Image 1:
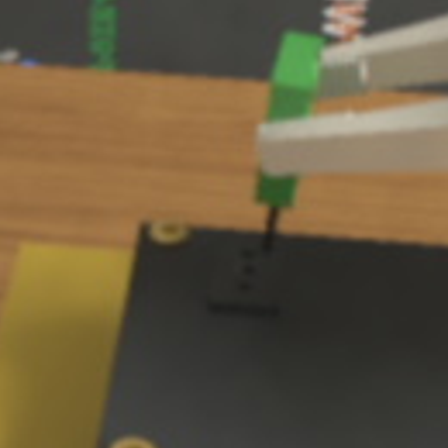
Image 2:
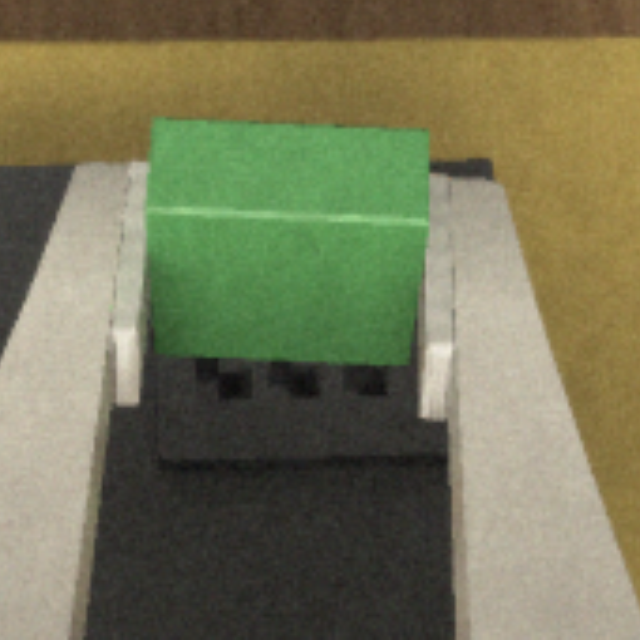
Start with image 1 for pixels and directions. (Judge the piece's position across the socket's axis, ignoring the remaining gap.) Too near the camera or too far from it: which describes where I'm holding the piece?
Too near the camera.
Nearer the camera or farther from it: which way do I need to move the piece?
Farther from it.
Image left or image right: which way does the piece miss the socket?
Image right
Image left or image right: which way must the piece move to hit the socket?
Image left
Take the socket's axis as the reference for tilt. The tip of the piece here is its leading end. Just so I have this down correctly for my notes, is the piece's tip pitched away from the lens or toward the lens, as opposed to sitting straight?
Away
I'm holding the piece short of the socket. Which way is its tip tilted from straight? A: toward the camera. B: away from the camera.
B
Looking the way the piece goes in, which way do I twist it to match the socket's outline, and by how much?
Counterclockwise, 6°
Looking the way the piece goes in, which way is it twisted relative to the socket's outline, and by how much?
Clockwise, 6°
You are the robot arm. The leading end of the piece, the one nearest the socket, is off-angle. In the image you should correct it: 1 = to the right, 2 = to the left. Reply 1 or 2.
1
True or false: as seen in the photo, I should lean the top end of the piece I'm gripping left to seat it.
True
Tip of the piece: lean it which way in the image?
Right
